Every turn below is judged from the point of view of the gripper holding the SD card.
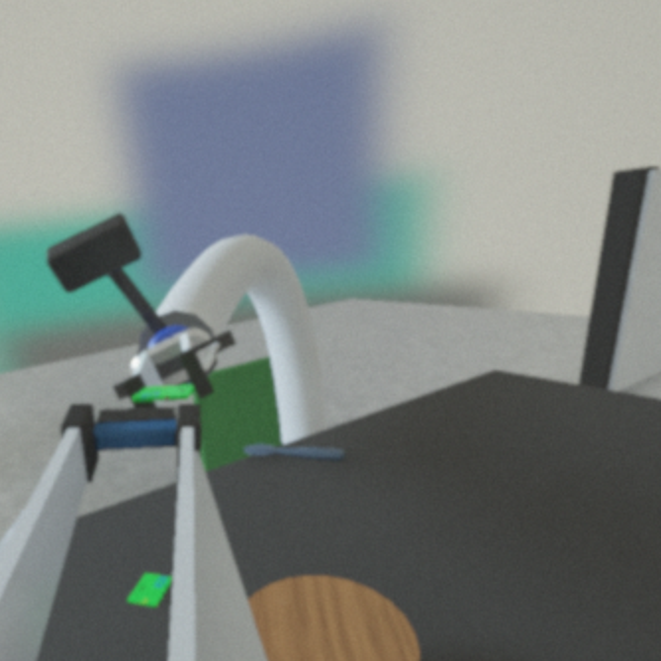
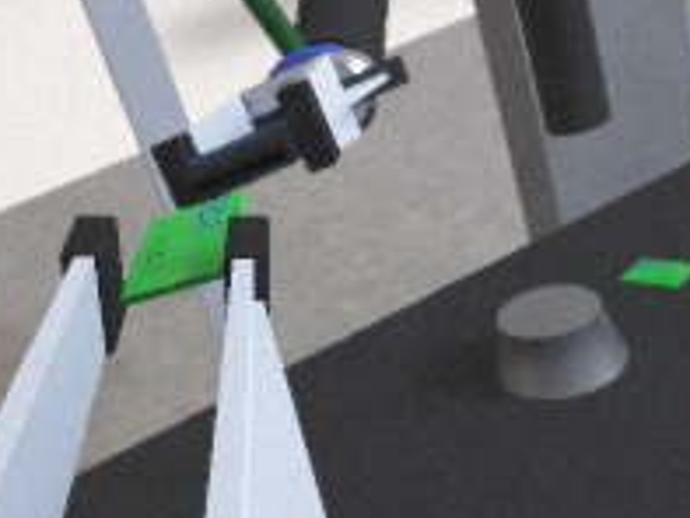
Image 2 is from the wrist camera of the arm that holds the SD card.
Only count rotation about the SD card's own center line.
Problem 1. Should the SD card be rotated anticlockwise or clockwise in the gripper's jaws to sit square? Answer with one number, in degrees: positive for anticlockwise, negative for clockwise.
-23
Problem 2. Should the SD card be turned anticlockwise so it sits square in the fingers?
no
